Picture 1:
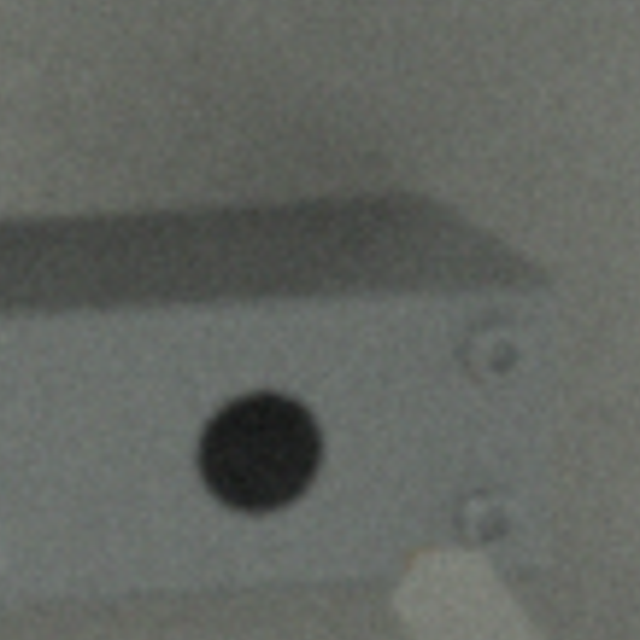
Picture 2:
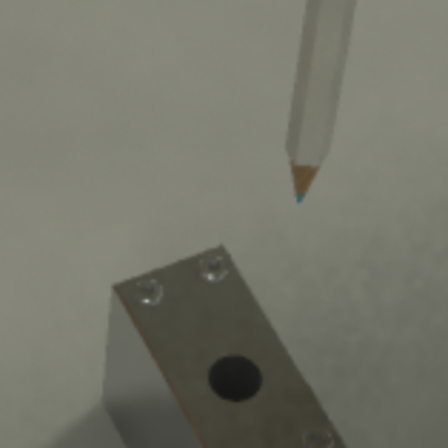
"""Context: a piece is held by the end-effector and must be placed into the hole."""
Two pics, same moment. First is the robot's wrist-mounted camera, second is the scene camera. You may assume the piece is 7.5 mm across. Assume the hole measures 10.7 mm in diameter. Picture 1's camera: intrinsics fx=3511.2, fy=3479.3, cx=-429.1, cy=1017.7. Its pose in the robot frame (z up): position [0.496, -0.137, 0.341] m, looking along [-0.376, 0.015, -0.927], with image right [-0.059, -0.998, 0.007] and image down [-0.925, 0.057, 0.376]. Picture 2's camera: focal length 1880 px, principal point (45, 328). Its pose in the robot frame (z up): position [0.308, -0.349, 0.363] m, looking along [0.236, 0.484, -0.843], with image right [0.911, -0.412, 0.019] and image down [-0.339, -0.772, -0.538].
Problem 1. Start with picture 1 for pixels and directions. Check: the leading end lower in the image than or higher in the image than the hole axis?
Higher
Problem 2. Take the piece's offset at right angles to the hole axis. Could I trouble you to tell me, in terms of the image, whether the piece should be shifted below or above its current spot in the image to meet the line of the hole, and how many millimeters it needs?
Below, 5.8 mm
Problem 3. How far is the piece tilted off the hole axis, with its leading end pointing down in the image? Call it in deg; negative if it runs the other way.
0.2
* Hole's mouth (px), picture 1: (259, 453)
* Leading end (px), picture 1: (415, 549)
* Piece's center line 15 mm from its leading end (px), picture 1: (452, 606)
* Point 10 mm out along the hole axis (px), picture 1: (282, 480)
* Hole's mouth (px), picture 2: (235, 378)
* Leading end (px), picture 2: (299, 201)
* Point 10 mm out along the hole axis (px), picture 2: (240, 351)
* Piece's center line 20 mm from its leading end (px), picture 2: (311, 122)
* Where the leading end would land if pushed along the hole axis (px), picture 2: (261, 369)
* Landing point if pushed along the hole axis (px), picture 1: (264, 385)
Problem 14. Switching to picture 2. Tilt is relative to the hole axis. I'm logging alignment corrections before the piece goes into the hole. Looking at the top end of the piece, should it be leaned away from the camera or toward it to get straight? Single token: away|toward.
toward
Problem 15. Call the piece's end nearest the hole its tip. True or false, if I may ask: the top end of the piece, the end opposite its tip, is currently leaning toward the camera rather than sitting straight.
False
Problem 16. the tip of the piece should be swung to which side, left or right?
left
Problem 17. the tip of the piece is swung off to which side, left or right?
right
